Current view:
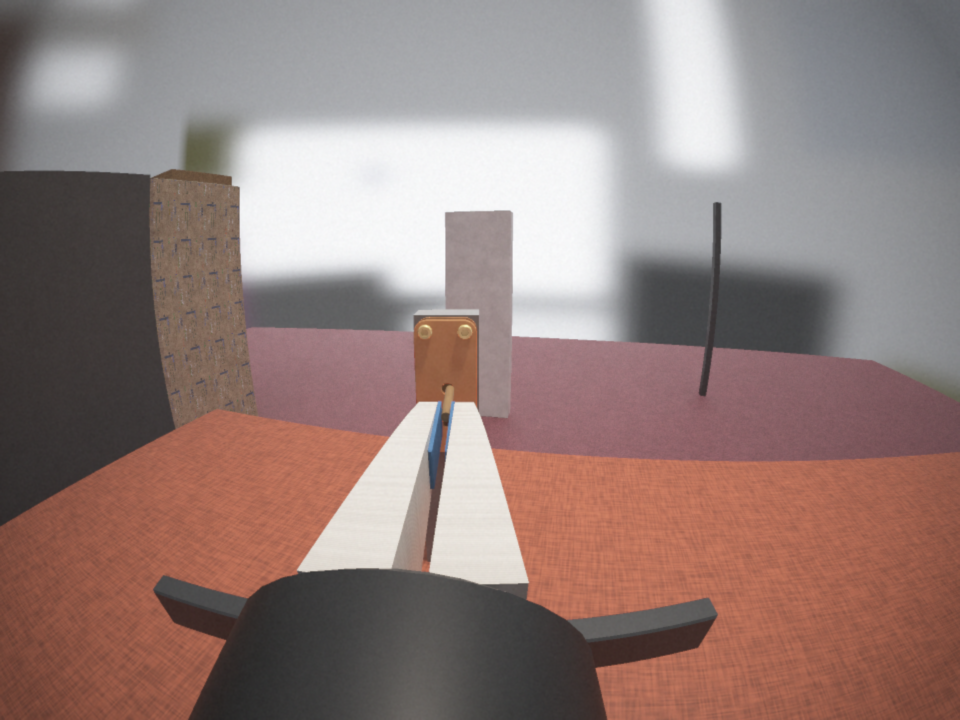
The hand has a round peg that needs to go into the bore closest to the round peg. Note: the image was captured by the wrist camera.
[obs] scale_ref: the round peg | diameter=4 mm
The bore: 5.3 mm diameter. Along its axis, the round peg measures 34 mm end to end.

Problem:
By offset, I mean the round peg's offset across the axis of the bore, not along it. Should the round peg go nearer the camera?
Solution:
No
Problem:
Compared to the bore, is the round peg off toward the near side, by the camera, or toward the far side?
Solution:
Toward the near side, 0.8 mm.
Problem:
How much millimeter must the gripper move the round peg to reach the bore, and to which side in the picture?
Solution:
1.2 mm to the left
